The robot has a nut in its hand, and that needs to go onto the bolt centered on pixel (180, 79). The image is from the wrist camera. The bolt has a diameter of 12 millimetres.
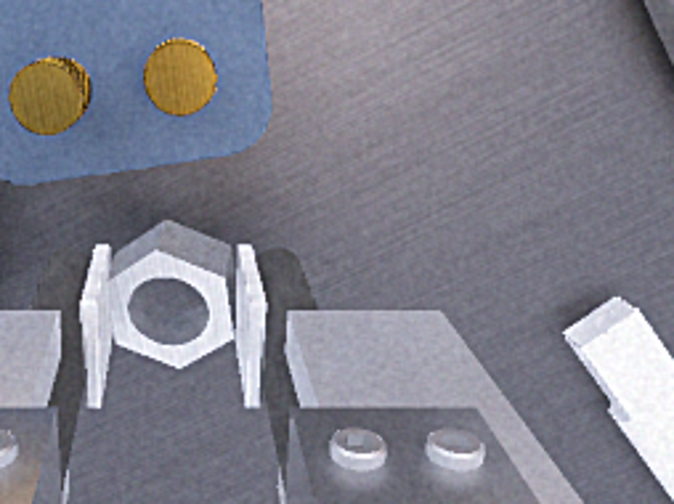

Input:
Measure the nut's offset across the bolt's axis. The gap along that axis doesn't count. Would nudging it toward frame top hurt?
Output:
No
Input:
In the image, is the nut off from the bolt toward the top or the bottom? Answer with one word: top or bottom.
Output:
bottom
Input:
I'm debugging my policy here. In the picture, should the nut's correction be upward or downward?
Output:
Upward
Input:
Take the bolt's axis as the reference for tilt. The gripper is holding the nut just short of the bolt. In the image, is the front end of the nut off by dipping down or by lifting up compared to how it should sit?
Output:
up
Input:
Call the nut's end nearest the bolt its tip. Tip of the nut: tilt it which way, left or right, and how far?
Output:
9° to the left
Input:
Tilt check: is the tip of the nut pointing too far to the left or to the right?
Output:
right
